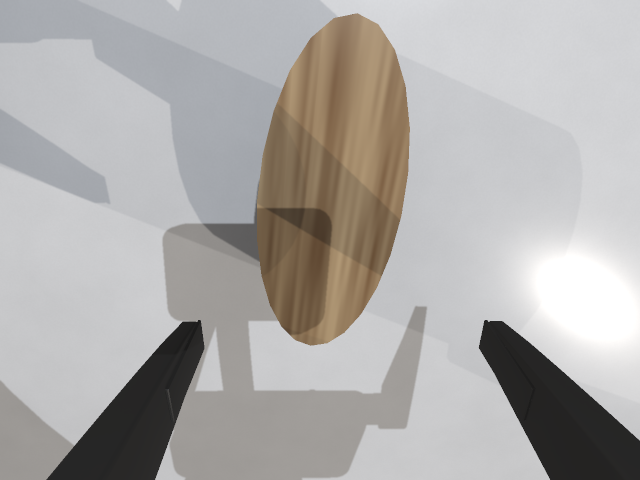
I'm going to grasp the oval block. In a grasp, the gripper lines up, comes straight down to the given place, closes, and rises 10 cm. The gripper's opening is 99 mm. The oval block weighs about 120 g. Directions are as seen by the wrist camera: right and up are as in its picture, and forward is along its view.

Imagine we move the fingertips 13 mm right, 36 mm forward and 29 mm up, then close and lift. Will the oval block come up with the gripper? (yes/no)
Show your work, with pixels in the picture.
Open fingertips: (255, 249) and (476, 250)
Their height above the table: 13 mm
Way in: clear.
The fingers overlap it by 31 mm from their tips.
Width at the pads: 43 mm
Once gripped, the pads press on it about 15° from head-on.
Weight: about 120 g
Center of mass: (328, 190), 30 mm horizontally from the middle of where it's gripped
The pads can hold that.
Answer: yes

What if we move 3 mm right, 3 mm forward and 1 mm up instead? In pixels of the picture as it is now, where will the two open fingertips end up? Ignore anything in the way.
(214, 329) and (486, 328)

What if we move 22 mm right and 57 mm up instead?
(264, 173) and (542, 174)

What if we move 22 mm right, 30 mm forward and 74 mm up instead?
(275, 145) and (503, 146)

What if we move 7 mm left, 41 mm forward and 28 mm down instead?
(214, 373) and (429, 372)

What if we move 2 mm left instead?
(197, 334) and (476, 334)

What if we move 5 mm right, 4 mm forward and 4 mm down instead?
(220, 341) and (489, 341)

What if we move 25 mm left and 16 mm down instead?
(132, 378) and (411, 377)
